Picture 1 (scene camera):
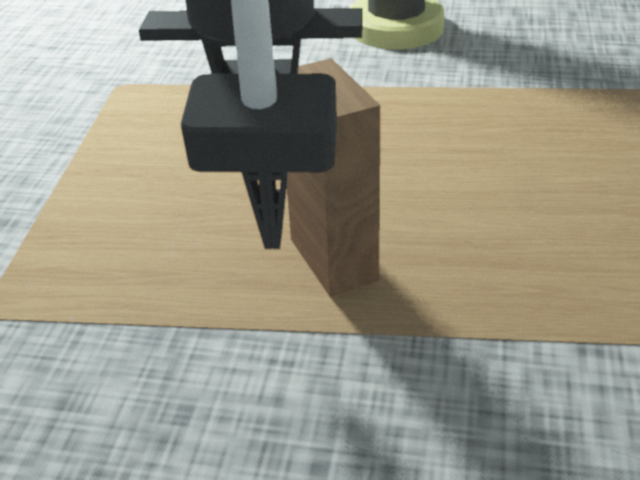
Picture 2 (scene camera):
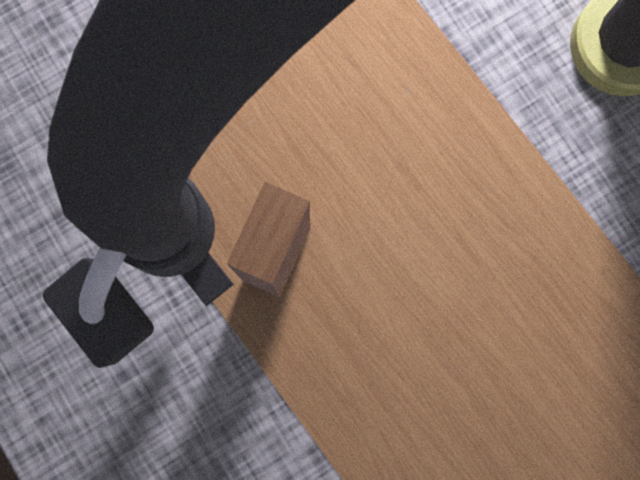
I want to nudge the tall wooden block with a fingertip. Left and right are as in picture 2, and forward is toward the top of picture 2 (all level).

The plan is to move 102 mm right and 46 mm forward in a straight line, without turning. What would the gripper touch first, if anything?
The tall wooden block
